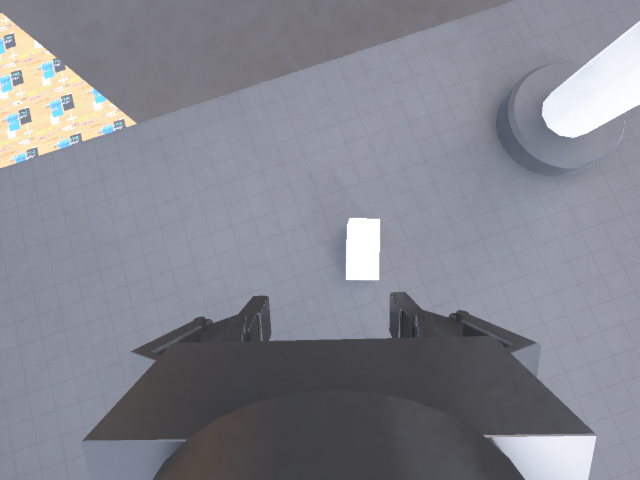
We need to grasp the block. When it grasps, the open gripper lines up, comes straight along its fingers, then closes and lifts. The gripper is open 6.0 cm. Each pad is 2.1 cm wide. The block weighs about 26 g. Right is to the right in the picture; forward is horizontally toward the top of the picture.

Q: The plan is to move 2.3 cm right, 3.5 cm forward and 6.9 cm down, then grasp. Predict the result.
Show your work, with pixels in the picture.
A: Open fingertips: [319, 257] and [400, 254]
Their height above the table: 1.8 cm
Way in: clear.
The fingers overlap it by 1.7 cm from their tips.
Width at the pads: 2.1 cm
Once gripped, the pads press on it head-on.
Weight: about 26 g
Center of mass: [361, 250]
The pads can hold that.
Answer: It's held firmly, and lifts cleanly.
